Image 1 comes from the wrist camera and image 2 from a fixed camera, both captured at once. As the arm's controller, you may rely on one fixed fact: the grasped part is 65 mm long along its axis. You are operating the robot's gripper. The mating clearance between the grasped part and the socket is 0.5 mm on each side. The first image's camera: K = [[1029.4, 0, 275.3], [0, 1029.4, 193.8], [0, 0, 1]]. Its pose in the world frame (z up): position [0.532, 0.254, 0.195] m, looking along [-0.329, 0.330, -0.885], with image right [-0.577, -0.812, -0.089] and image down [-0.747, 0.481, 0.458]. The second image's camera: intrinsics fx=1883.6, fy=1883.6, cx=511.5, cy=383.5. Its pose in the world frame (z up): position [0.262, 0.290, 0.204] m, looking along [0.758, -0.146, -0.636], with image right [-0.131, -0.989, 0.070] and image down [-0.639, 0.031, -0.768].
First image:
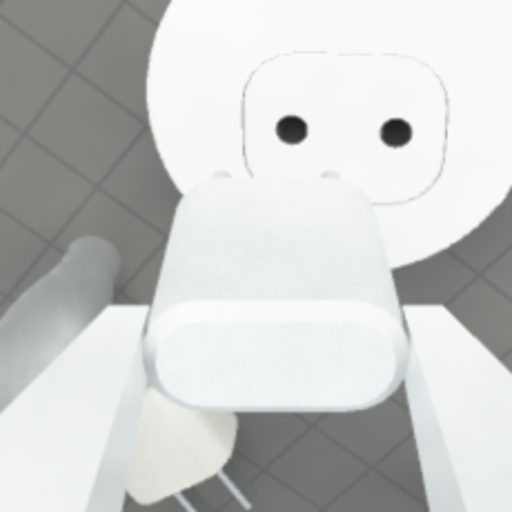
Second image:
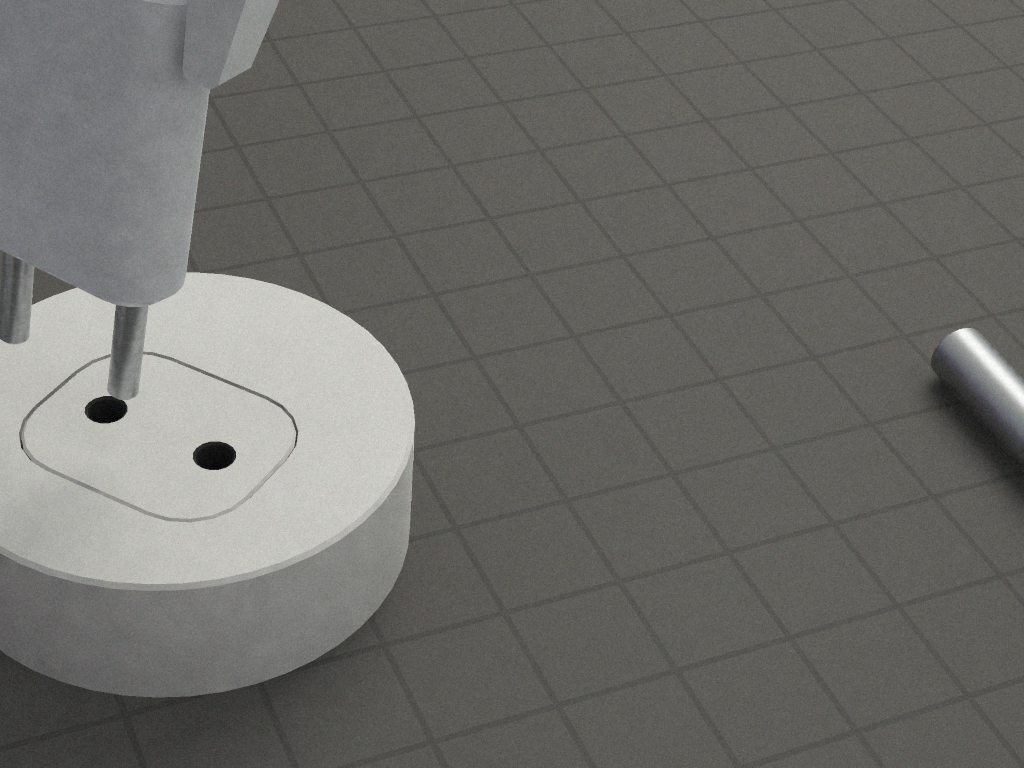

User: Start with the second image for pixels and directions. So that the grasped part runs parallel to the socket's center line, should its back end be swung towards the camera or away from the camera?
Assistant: towards
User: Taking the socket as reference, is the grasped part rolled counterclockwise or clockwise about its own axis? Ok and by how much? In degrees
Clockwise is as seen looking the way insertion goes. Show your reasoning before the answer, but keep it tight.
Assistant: Across its tip, its midline runs from (1, 331) to (134, 399)
Matched to the socket, that would run from (1, 331) to (134, 399)
So it's rolled about 0°
=> 0°
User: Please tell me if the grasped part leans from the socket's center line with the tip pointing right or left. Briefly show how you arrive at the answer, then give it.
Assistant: Tip at (67, 365)
50 mm back along its center line: (95, 46)
If it were straight, that would be at (35, 53)
The difference has a component of 60.5 px right
At about 8.19 px/mm, that's 60.5 / 8.19 = 7.4 mm
Its back end leans asin(7.4 / 50) = 9° that way, so its tip points left
=> left
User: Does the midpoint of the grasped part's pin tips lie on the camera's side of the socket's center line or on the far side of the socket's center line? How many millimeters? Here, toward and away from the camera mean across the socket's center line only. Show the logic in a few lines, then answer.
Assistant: The second image: tip at (67, 365), socket at (159, 432)
The first image: tip at (275, 180), socket at (343, 131)
Let g be the gap along the axis, d the offset away from the second image's camera, and s the offset to the right in the second image
s ≈ -12.1 mm
In the second image it looks 10.4 mm out along the axis: 0.75 g + 0.66 d + 0.02 s = 10.4
In the first image it looks 9.5 mm out along the axis: 0.4 g - 0.68 d - 0.61 s = 9.5
Solving: g = 11.2 mm, d = 3.4 mm
=> far side, 3.4 mm
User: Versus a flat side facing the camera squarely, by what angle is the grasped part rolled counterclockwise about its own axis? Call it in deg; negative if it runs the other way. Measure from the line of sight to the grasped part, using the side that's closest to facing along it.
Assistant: -35
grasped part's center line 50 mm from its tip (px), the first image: (275, 308)
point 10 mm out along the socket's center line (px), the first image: (342, 154)
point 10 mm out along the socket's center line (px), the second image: (156, 379)
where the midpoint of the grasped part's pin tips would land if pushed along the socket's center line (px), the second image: (73, 423)
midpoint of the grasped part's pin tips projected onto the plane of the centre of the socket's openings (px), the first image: (281, 154)
